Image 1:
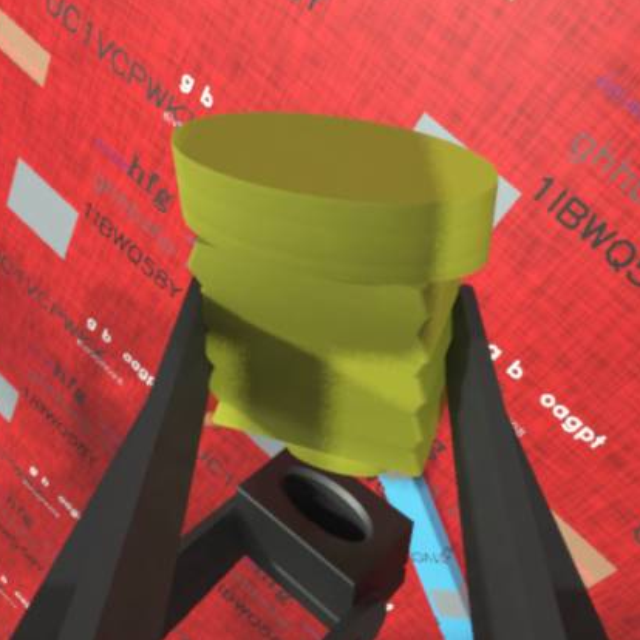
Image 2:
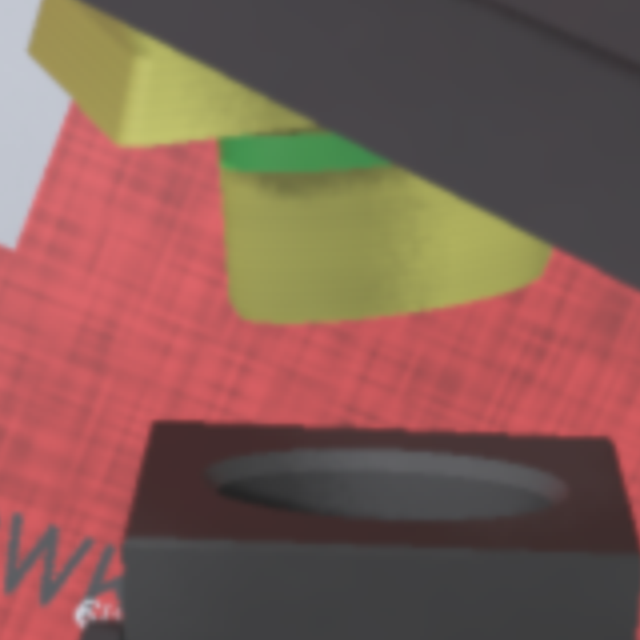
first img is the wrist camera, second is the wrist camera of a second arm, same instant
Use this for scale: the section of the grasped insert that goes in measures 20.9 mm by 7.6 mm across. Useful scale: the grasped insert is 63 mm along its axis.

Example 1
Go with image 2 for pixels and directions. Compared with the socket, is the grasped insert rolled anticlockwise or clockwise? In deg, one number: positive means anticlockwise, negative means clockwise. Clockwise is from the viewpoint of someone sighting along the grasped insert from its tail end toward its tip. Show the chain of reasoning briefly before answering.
Across its tip, its midline runs from (244, 315) to (536, 269)
Matched to the socket, that would run from (236, 294) to (551, 289)
So it's rolled about 21° anticlockwise
Answer: 21
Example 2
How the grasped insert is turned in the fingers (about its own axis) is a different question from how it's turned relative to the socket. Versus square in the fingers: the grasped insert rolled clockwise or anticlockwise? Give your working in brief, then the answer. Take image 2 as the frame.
Across its tip, its midline runs from (244, 315) to (536, 269)
Square in the fingers, that would run from (270, 332) to (506, 255)
So it's rolled about 20° clockwise
Answer: clockwise
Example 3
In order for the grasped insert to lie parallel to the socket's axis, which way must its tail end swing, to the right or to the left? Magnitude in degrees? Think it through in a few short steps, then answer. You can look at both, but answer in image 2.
Tip at (394, 291)
10 mm back along its center line: (390, 129)
If it were straight, that would be at (401, 129)
The difference has a component of 11.1 px to the left
At about 17.12 px/mm, that's 11.1 / 17.12 = 0.6 mm
Its tail end leans asin(0.6 / 10) = 3° that way, so its tip points to the right
Answer: right, 3°
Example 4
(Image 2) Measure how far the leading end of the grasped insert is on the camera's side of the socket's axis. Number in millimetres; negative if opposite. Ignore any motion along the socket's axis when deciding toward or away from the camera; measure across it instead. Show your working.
Image 2: tip at (394, 291), socket at (386, 483)
Image 1: tip at (336, 456), socket at (324, 503)
Let g be the gap along the axis, d the offset away from image 2's camera, and s the offset to the right in image 2
s ≈ 0.0 mm
In image 2 it looks 11.7 mm out along the axis: 0.9 g + 0.44 d = 11.7
In image 1 it looks 2.0 mm across the axis (right is positive): 0.68 d + 0.74 s = 2.0
Solving: g = 11.6 mm, d = 2.9 mm
Answer: -2.9
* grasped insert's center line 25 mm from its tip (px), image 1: (334, 356)
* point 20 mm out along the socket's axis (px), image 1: (327, 435)
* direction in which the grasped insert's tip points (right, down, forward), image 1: [-0.03, 0.83, 0.56]
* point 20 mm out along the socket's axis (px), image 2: (399, 171)
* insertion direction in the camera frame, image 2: [-0.07, 0.87, 0.49]
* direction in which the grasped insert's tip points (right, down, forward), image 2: [-0.01, 0.86, 0.50]
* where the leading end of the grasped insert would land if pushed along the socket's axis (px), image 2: (387, 463)
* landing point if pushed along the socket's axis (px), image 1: (334, 494)
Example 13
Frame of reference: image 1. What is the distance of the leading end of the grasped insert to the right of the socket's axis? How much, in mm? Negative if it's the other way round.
1.9
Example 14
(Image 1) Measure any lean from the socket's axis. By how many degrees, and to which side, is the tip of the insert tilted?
3° to the right
